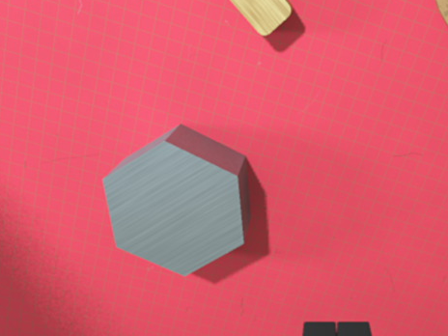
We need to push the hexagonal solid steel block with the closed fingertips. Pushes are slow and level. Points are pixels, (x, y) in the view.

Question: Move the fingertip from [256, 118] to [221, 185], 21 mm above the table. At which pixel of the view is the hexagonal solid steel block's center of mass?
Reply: [182, 200]

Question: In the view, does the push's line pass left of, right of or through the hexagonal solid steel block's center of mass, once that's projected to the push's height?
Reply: Right of it

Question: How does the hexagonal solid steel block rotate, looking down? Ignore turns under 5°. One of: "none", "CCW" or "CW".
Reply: CW
